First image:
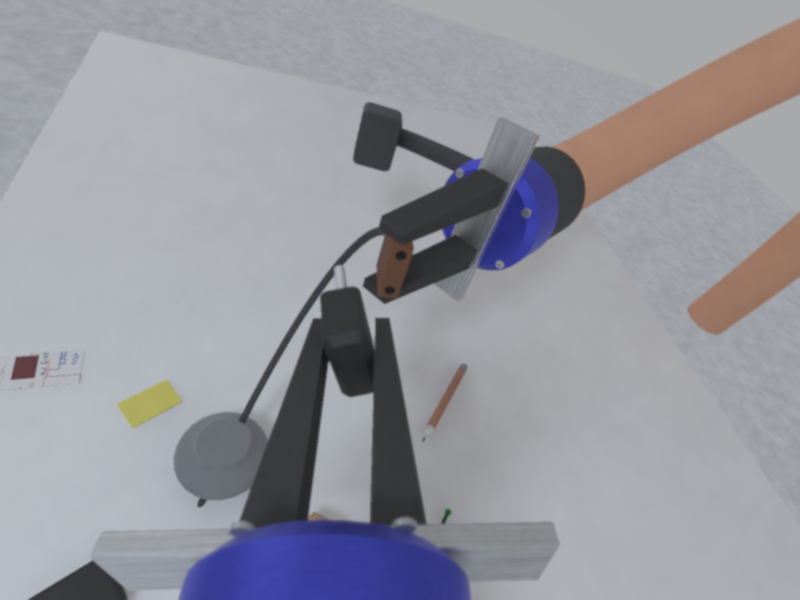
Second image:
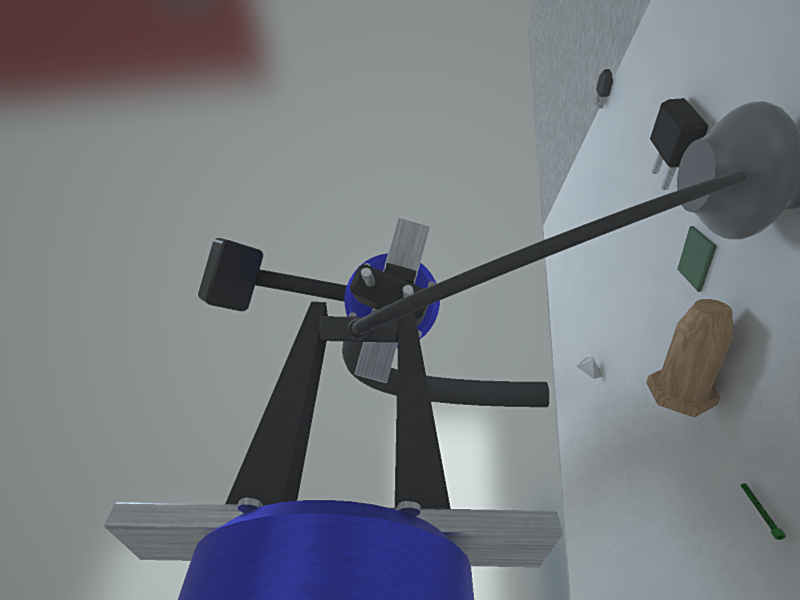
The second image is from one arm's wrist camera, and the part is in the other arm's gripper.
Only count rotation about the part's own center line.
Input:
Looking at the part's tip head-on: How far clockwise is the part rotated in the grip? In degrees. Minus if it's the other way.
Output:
7.2
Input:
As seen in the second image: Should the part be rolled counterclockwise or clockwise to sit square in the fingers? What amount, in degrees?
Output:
counterclockwise, 7.2 degrees
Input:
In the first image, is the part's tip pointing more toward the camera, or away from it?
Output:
away
